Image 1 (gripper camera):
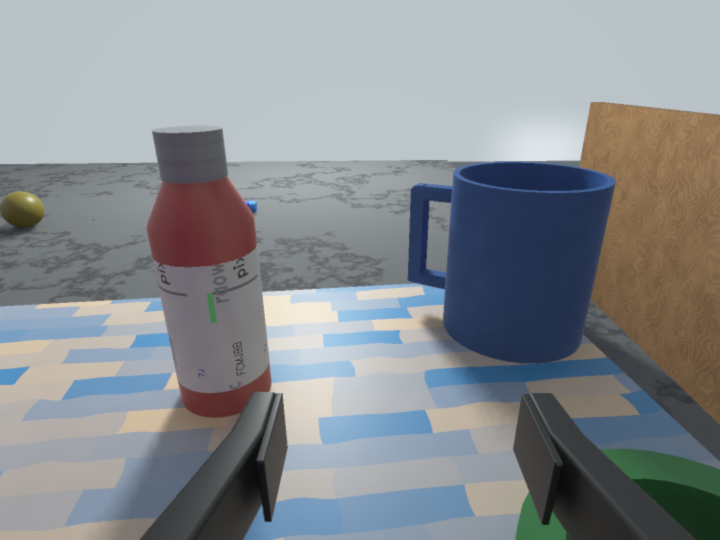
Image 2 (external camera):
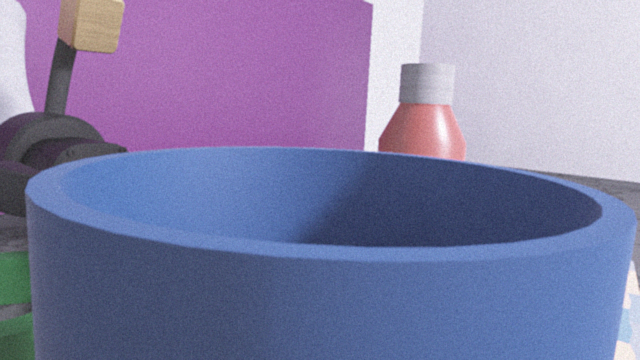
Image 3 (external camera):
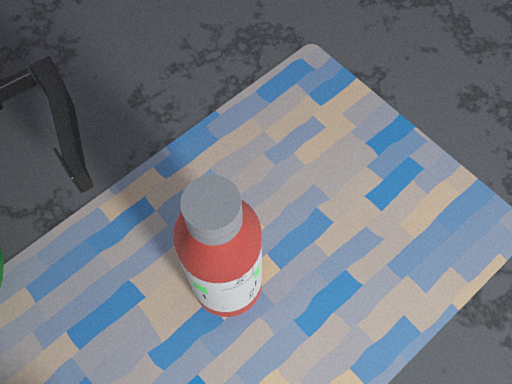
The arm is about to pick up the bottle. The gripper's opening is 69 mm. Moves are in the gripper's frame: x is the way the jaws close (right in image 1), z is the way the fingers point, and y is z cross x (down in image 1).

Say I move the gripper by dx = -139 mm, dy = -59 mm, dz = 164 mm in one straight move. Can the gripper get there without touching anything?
No

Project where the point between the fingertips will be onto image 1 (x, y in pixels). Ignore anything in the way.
[148, 144]

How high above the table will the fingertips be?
117 mm
